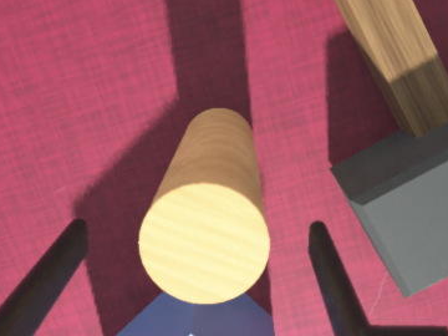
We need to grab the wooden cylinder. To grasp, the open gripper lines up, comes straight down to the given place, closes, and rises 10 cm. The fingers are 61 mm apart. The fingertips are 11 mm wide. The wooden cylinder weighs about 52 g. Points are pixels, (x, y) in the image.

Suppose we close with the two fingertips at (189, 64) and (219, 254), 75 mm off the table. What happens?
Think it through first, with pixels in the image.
Way in: clear.
The fingers overlap it by 32 mm from their tips.
Width at the pads: 35 mm
Once gripped, the pads press on it head-on.
Weight: about 52 g
Center of mass: (214, 178), 0 mm horizontally from the middle of where it's gripped
The pads can hold that.
Answer: It's held firmly, and lifts cleanly.
